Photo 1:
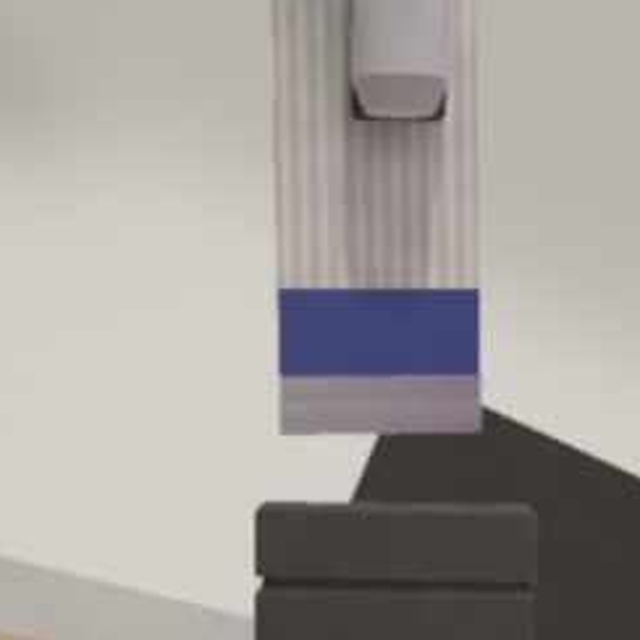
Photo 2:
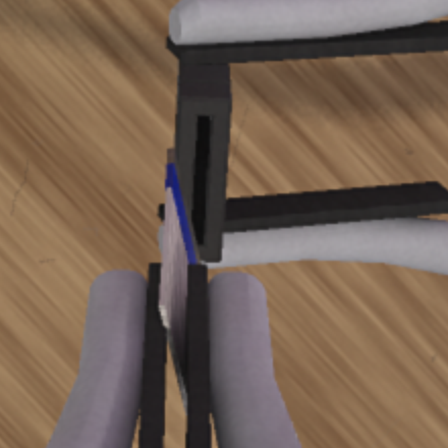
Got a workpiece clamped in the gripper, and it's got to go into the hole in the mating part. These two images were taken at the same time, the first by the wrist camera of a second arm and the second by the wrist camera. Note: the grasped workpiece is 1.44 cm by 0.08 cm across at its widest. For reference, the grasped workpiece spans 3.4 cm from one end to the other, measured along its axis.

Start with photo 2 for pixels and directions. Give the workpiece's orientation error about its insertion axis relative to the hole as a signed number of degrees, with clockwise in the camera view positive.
-15°
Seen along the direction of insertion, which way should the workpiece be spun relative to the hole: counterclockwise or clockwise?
It should be spun clockwise.
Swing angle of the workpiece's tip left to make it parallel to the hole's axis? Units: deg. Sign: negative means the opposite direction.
1
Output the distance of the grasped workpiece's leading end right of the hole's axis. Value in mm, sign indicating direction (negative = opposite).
-1.7
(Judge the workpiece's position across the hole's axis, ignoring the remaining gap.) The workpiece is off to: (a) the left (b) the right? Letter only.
a
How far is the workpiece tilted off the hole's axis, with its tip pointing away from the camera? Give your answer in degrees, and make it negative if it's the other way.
-2
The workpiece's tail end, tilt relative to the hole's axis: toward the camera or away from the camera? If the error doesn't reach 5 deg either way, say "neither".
neither
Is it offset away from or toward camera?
Away
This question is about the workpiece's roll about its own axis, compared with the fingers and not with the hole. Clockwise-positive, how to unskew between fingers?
+13°
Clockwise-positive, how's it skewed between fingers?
-13°
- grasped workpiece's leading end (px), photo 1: (381, 433)
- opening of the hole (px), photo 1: (396, 504)
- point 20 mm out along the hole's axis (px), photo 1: (401, 211)
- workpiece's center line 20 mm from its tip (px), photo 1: (377, 141)
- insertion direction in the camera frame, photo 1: [-0.02, 0.99, 0.12]
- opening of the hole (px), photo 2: (200, 182)
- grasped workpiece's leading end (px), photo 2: (185, 209)
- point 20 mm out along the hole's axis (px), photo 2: (201, 261)
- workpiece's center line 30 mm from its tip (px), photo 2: (180, 354)
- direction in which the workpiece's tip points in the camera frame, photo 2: [0.05, -0.43, 0.90]
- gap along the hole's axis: 4.9 mm
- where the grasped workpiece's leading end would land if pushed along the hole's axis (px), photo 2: (185, 191)
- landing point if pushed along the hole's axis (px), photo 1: (380, 503)
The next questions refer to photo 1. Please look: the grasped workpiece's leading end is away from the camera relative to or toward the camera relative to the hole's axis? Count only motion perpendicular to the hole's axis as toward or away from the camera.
away
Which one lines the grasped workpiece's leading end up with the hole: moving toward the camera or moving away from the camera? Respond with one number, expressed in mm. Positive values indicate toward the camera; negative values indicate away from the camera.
1.6
